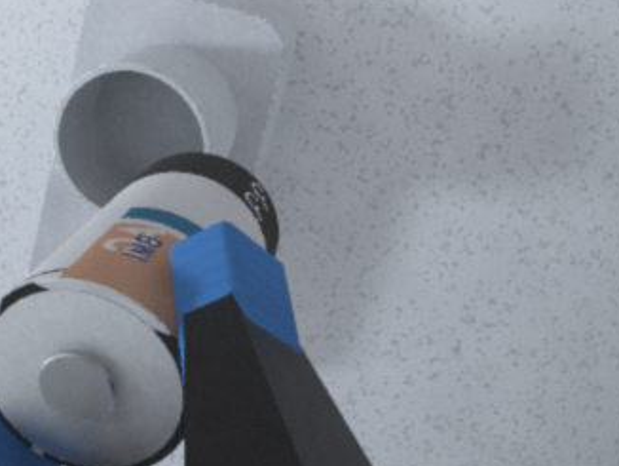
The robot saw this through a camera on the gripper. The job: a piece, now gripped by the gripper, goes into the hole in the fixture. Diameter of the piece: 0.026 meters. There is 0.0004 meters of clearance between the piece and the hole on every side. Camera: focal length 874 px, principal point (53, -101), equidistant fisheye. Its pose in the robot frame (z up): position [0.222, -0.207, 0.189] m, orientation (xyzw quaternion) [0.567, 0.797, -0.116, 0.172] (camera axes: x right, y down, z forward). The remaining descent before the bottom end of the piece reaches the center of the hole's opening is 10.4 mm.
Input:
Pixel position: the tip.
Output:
(199, 228)

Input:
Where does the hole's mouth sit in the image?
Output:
(128, 145)

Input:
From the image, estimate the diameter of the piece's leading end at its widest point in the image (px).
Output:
160 px

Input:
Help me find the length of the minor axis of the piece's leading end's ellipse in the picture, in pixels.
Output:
145 px

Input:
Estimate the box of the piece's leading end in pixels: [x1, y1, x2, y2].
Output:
[123, 151, 279, 300]

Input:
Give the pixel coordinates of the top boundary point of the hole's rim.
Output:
(130, 70)

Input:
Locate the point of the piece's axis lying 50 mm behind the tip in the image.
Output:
(79, 384)

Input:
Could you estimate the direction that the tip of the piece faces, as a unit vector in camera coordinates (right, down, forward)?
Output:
[0.41, -0.01, 0.91]

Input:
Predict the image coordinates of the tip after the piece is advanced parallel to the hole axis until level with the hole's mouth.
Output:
(214, 206)

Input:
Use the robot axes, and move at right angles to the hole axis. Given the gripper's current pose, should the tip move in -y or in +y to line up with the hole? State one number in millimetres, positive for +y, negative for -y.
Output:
-18

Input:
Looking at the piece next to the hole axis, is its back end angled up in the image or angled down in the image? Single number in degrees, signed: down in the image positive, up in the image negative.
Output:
0

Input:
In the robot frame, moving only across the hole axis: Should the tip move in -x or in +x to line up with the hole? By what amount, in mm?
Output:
-x, 4 mm

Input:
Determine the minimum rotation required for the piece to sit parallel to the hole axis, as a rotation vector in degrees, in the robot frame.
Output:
[0, 0, 0]

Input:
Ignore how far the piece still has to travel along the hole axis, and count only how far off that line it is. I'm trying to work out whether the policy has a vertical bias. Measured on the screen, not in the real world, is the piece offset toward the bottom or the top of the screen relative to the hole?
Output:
Bottom

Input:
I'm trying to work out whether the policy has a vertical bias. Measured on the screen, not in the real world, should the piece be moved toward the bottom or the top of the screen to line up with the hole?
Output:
Top

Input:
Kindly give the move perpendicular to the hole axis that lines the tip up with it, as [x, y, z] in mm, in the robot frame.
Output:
[-3.8, -17.9, 0.0]

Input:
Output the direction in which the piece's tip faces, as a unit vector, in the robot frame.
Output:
[0.00, 0.00, -1.00]

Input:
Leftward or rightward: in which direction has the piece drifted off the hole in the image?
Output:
Rightward

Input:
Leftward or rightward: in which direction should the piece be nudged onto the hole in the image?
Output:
Leftward

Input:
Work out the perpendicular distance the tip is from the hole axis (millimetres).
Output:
18 mm
